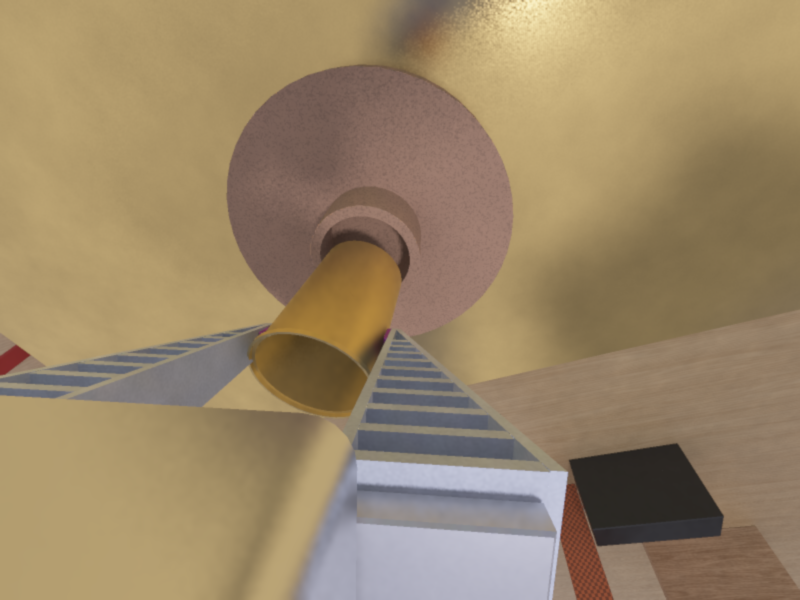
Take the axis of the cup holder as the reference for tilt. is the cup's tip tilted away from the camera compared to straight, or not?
no

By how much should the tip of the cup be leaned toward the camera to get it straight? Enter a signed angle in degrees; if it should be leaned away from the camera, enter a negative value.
-7°

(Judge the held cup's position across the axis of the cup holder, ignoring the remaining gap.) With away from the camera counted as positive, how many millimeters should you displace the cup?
-5.6 mm

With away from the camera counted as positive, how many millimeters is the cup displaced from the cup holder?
5.6 mm

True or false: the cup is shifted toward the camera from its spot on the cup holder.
False

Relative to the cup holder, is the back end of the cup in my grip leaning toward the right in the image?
No

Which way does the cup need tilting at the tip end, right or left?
Left
